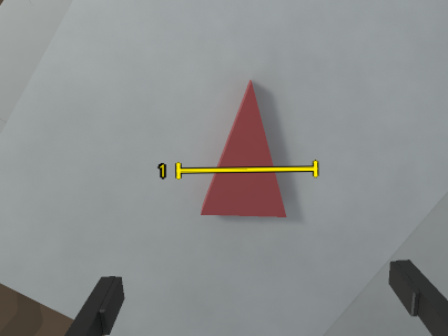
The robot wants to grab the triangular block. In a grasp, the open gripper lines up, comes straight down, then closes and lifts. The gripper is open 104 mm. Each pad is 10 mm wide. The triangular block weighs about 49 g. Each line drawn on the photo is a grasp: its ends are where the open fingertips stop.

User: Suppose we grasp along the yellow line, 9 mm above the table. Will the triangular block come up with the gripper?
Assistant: Yes
